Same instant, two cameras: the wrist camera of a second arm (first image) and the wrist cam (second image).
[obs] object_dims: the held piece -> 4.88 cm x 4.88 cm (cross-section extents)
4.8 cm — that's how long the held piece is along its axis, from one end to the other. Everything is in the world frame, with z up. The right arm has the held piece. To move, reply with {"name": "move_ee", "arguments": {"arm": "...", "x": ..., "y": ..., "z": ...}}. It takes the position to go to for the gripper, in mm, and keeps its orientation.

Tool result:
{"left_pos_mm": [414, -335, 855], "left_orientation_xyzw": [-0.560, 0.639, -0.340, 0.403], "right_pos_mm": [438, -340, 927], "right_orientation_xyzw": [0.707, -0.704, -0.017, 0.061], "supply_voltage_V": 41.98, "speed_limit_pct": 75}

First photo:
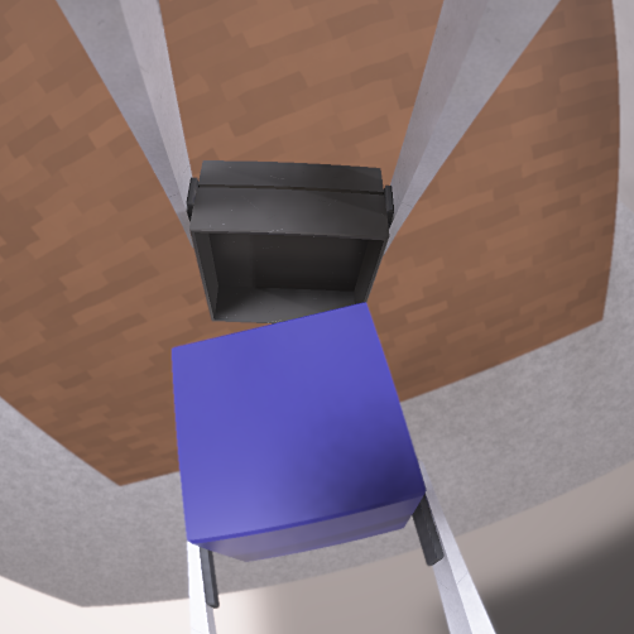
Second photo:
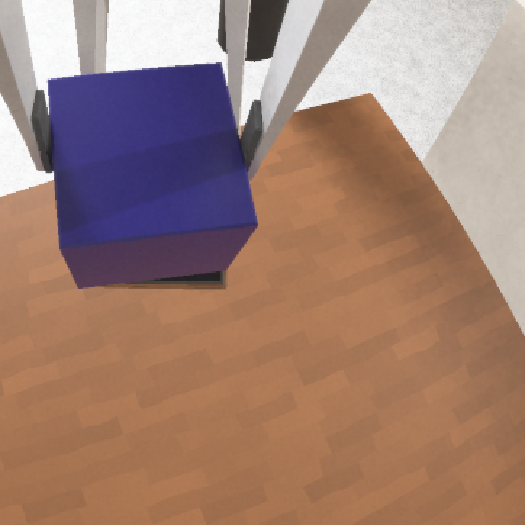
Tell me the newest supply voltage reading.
41.98 V
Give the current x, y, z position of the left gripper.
[414, -335, 855]
